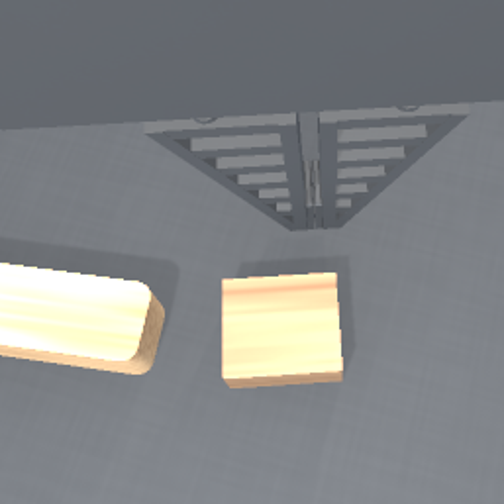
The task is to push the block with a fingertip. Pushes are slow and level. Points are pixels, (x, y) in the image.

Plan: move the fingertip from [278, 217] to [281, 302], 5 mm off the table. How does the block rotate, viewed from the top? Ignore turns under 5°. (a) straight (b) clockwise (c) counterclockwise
a
